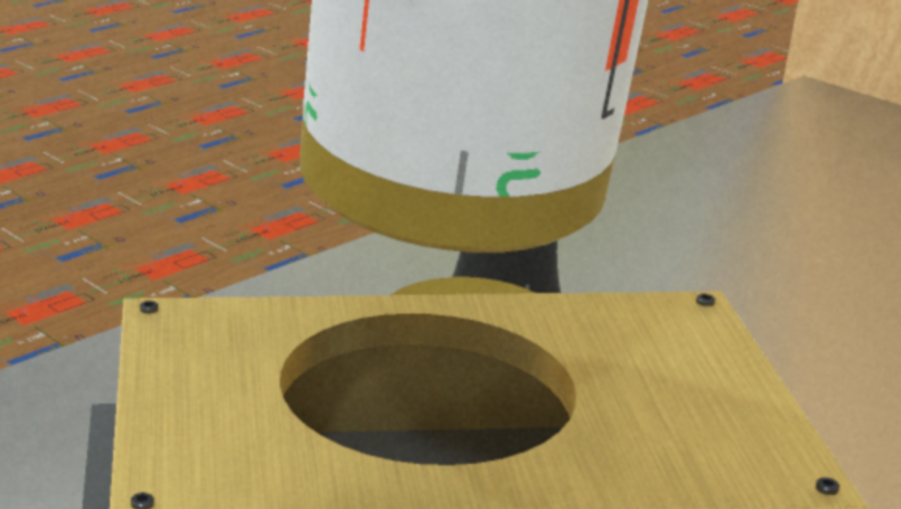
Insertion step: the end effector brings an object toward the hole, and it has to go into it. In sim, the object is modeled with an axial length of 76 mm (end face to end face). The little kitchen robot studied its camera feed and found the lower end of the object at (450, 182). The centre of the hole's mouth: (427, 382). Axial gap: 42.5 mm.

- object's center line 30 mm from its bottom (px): (474, 22)
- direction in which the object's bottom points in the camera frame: [-0.08, 0.83, 0.55]
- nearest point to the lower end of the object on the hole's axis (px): (442, 180)
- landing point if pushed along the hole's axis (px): (434, 385)
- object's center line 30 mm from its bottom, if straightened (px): (463, 18)
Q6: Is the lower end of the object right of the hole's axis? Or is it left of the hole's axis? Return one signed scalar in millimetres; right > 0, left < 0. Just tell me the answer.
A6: 1.4
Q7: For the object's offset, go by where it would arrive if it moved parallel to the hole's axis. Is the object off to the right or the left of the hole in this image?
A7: The right
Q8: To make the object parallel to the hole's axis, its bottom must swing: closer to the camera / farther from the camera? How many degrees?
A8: closer, 3°
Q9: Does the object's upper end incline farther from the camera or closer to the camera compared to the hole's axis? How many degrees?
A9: closer, 3°
